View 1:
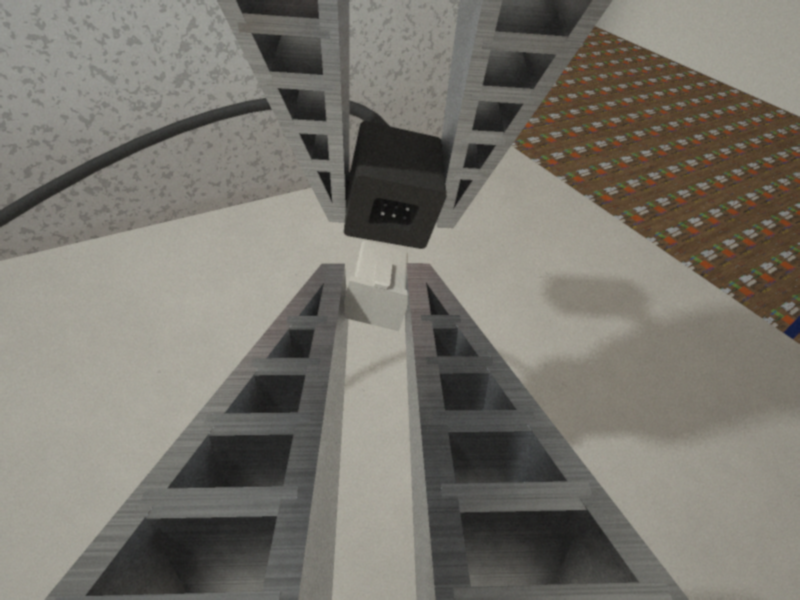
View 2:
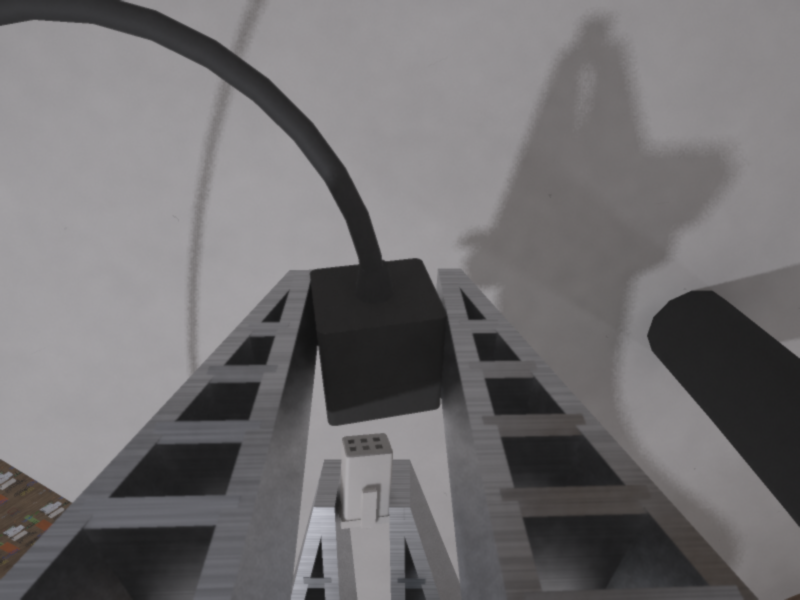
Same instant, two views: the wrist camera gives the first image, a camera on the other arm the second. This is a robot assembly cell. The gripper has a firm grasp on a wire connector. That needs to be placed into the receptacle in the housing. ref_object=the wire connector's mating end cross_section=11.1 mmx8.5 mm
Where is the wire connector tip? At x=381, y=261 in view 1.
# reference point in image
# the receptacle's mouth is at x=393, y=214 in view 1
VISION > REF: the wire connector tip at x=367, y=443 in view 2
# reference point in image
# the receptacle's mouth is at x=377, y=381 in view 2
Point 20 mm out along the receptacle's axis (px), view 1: x=393, y=271
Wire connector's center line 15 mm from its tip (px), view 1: x=376, y=294
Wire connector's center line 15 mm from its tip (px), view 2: x=364, y=496
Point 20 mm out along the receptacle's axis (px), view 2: x=379, y=440
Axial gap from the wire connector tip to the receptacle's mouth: 18.7 mm
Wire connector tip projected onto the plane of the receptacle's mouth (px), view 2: x=364, y=388
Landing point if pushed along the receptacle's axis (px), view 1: x=382, y=208

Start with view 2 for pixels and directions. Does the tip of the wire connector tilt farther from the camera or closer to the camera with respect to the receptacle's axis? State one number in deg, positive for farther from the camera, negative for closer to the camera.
18

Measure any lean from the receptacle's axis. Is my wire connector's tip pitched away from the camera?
Yes.

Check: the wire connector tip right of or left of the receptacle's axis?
Left

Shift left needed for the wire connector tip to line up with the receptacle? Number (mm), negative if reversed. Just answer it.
-2.9

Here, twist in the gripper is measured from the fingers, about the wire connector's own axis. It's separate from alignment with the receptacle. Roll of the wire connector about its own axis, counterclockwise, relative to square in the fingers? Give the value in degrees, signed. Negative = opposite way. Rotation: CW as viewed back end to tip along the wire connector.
-15

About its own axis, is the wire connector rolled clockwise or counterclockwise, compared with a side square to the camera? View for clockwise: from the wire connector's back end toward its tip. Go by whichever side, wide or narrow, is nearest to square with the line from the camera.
Clockwise

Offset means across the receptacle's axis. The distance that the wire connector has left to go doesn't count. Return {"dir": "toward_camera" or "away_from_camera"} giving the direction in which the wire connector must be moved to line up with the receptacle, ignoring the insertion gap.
{"dir": "away_from_camera"}

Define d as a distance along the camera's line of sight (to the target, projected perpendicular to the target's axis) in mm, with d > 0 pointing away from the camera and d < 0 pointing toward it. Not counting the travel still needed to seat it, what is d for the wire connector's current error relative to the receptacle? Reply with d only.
-1.8

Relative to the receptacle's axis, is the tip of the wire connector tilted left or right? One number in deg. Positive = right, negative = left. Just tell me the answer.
4

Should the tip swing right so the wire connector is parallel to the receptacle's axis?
No
